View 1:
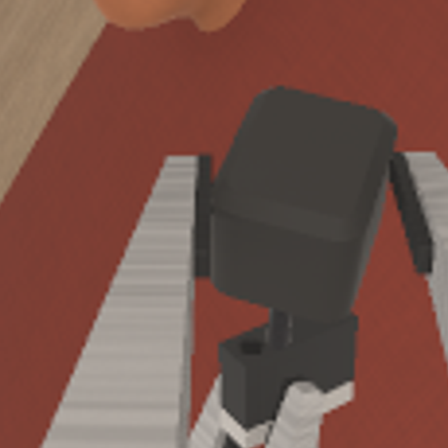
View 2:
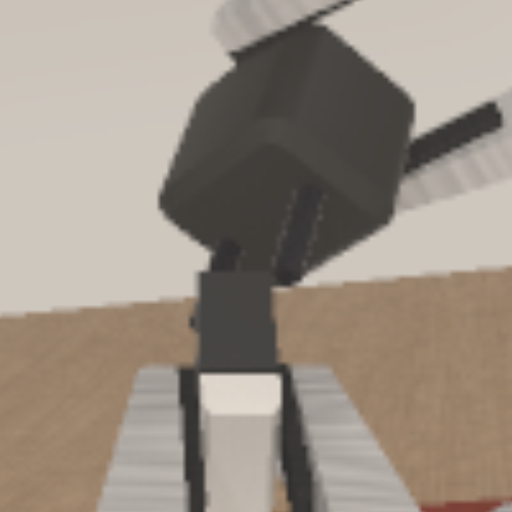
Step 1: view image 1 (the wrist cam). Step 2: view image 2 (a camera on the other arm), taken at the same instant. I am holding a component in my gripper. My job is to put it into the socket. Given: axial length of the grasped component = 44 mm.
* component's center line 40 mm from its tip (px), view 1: [307, 165]
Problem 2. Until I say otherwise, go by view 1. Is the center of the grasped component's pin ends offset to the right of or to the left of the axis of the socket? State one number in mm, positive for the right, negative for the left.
0.4
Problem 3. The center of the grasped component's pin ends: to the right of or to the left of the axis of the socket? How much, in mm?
right, 0.4 mm
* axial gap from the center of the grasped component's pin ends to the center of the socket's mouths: 8.2 mm
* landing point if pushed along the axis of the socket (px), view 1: [291, 336]
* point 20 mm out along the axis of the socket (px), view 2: [225, 255]
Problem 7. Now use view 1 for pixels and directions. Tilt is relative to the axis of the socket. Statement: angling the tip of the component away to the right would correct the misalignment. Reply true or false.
true
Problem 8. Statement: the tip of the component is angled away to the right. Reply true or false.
false
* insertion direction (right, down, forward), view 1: [-0.01, 0.91, 0.41]
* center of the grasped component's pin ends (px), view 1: [292, 303]
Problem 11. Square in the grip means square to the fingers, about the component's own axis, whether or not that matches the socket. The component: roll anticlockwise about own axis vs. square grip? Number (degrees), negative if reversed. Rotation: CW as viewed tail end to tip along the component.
-19
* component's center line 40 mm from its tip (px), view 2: [301, 115]
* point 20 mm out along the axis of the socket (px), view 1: [291, 248]
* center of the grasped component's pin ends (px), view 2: [242, 304]
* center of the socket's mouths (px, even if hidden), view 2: [230, 350]
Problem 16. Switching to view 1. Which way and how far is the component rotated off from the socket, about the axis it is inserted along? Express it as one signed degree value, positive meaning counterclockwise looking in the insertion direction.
+38°
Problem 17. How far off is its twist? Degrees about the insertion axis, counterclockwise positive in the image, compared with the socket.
+38
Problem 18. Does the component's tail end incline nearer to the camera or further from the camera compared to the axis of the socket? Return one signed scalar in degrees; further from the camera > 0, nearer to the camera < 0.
-18
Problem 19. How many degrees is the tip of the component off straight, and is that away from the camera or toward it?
18°, away from the camera
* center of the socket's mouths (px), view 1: [289, 329]
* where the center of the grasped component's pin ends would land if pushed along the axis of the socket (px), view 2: [245, 345]
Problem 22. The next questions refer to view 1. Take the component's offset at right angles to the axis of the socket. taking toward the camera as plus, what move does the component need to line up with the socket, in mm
-2.1 mm
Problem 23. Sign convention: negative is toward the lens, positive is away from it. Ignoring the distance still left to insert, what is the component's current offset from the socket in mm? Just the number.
-2.1
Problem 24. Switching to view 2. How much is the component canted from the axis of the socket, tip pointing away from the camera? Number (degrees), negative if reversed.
8
